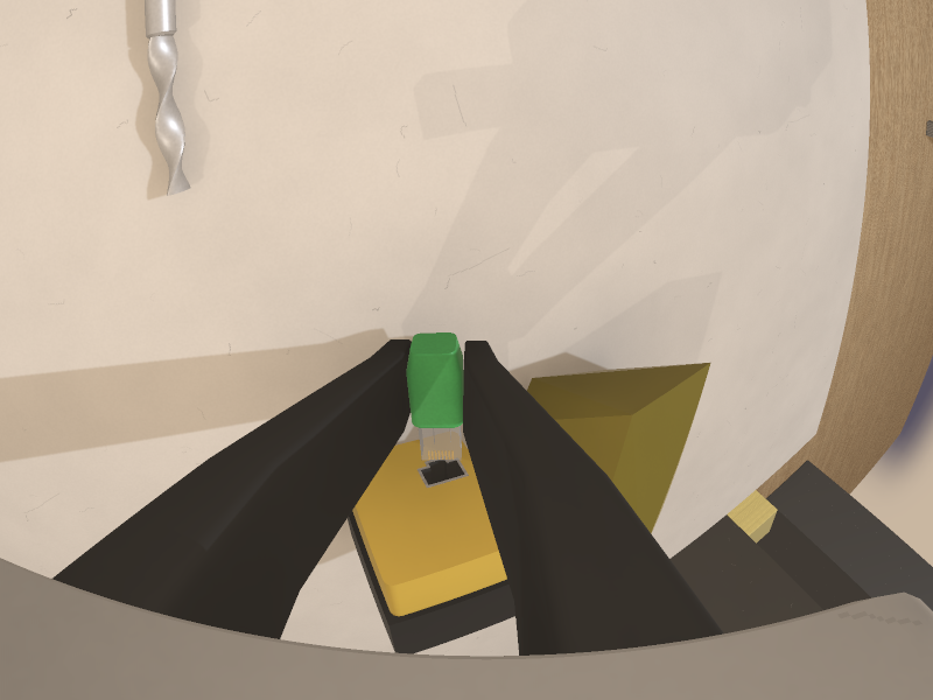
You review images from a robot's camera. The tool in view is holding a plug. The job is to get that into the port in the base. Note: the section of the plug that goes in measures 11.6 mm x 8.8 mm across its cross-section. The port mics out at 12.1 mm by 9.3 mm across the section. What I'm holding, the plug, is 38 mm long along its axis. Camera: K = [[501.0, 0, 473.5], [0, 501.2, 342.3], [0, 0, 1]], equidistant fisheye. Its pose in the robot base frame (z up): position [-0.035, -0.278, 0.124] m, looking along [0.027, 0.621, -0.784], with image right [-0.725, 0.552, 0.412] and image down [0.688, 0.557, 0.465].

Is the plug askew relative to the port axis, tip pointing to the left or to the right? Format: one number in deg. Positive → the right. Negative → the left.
2.1
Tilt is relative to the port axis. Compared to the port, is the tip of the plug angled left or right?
Right.
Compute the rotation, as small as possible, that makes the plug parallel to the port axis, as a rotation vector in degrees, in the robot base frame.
[-2, 1, -1]
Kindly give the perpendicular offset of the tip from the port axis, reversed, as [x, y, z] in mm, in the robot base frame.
[0.0, 0.0, 0.1]
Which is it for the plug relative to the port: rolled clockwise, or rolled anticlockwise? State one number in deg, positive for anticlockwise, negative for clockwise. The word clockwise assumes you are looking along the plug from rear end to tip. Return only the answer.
-24.6
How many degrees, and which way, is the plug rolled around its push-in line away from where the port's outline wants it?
24.6° clockwise.
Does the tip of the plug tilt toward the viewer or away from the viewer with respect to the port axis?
toward
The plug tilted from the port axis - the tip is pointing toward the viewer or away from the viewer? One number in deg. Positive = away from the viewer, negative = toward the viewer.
-1.8
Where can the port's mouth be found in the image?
(442, 472)
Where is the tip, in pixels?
(442, 453)
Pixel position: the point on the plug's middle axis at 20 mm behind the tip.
(437, 399)
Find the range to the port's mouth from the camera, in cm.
15.7 cm
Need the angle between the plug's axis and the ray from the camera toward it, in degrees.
48.9
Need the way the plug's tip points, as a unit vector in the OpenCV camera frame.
[0.02, 0.88, 0.48]
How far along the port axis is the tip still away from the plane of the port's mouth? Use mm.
8.0 mm
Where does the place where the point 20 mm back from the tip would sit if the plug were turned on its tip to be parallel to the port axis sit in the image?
(440, 400)
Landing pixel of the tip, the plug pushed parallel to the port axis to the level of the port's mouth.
(442, 472)
